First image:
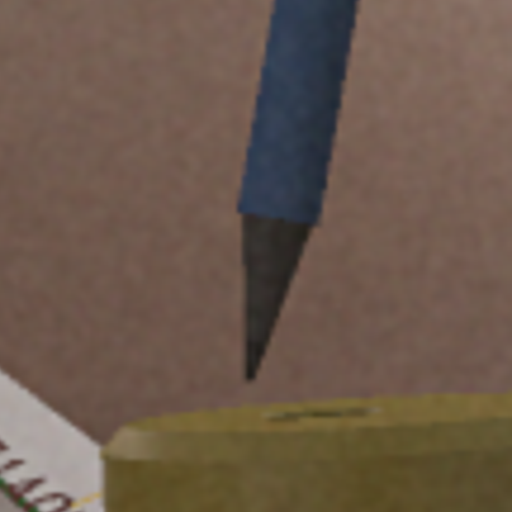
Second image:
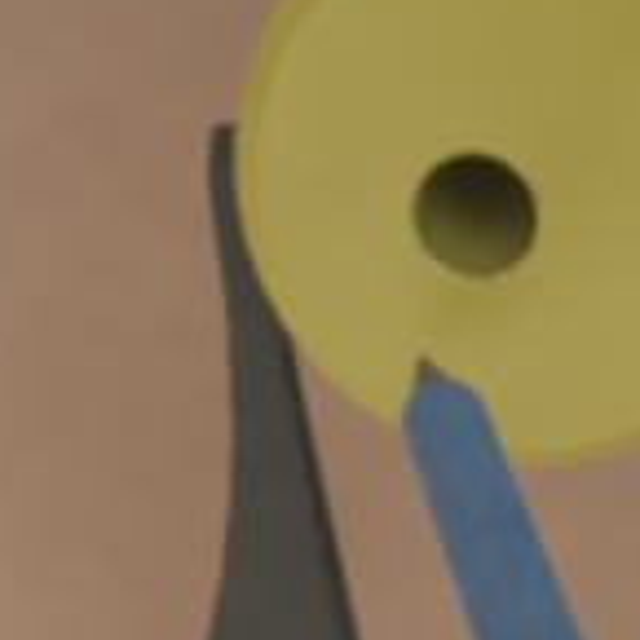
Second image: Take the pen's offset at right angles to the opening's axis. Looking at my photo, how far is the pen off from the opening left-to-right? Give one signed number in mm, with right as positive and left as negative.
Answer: -1 mm

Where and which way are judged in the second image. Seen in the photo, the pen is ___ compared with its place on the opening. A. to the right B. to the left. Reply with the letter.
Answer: B

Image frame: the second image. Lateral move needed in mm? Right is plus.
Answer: 1 mm

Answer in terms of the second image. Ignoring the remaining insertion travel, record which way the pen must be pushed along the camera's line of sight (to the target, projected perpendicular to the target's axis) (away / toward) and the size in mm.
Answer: Toward, 12 mm

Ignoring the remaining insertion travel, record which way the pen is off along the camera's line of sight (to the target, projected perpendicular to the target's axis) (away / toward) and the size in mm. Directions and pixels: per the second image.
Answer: Away, 12 mm

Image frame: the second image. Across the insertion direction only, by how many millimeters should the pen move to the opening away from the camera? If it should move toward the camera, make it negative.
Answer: -12 mm

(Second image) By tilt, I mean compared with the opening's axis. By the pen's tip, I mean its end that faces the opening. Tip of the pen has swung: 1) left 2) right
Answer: 1
